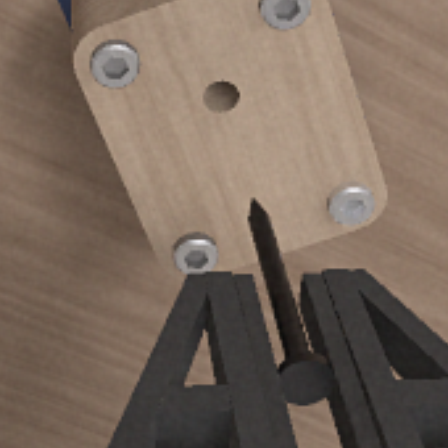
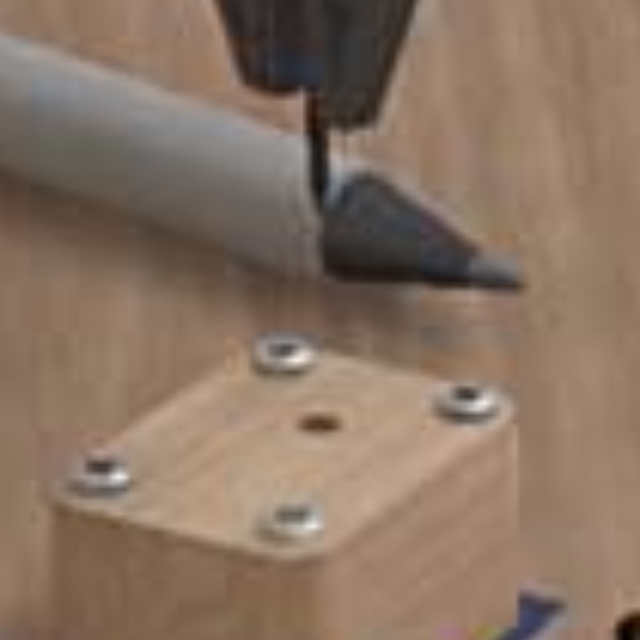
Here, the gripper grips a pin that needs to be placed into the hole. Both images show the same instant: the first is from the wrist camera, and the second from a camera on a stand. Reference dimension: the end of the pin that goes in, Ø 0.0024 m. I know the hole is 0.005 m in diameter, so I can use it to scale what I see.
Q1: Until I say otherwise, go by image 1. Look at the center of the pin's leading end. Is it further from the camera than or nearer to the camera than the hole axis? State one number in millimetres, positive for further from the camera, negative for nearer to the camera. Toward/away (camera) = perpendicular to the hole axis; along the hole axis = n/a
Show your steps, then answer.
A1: Image 1: tip at [253, 198], hole at [221, 96]
Image 2: tip at [320, 218], hole at [317, 424]
Let g be the gap along the axis, d the offset away from image 1's camera, and s the offset to the right in image 1
s ≈ 0.3 mm
In image 1 it looks 12.0 mm out along the axis: 0.53 g + 0.85 d = 12.0
In image 2 it looks 22.0 mm out along the axis: 0.9 g - 0.34 d - 0.26 s = 22.0
Solving: g = 24.2 mm, d = -1.0 mm
=> -1.0
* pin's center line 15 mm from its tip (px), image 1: [279, 289]
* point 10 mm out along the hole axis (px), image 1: [233, 138]
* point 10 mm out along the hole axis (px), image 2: [315, 340]
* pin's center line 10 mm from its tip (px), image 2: [317, 131]
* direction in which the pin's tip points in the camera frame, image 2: [-0.08, 0.91, 0.40]
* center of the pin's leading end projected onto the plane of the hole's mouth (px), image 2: [325, 422]
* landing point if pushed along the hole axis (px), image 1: [221, 90]
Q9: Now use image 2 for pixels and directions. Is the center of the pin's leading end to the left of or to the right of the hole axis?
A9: right
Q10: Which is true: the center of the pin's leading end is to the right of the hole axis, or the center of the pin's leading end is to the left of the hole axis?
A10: right
